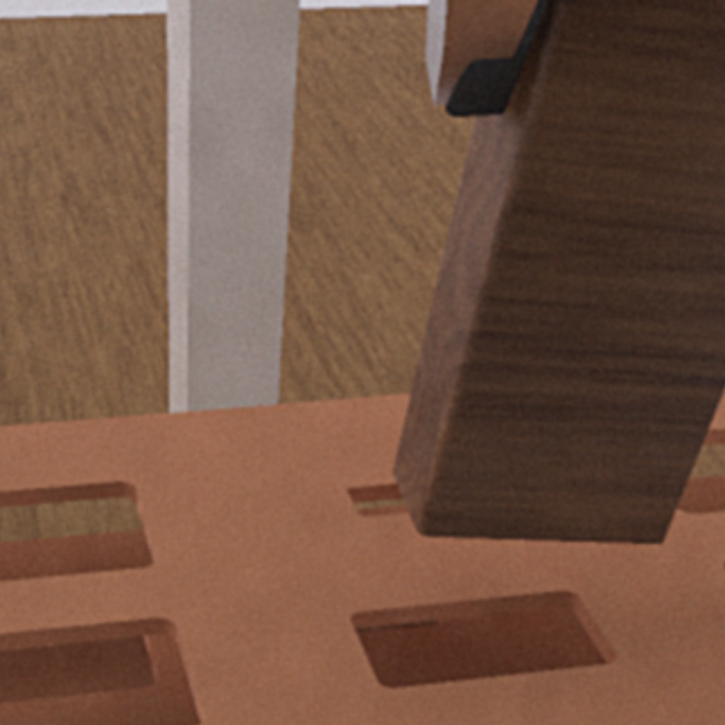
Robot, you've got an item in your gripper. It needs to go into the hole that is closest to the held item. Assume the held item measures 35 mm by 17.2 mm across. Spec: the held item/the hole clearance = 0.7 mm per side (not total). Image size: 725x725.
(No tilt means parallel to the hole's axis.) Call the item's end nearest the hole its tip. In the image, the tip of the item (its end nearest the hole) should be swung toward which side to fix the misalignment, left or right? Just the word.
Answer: right
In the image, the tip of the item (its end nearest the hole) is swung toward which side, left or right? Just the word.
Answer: left
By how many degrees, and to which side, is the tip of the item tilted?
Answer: 6° to the left
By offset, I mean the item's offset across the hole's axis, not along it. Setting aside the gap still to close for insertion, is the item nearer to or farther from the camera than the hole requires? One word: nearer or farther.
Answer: farther
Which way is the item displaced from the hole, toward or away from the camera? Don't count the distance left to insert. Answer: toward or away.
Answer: away
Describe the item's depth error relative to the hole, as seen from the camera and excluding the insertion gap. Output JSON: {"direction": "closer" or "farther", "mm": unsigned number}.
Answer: {"direction": "farther", "mm": 1}
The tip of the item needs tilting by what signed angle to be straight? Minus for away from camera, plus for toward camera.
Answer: -2°
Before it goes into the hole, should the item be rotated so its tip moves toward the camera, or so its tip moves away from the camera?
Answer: It should be rotated so its tip moves away from the camera.
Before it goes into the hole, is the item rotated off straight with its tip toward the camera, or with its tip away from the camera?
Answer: It's rotated with its tip toward the camera.
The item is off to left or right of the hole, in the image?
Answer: Right
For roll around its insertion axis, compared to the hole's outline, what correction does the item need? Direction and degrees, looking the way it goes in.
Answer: Counterclockwise 4°
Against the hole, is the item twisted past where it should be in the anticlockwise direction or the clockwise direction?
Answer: clockwise
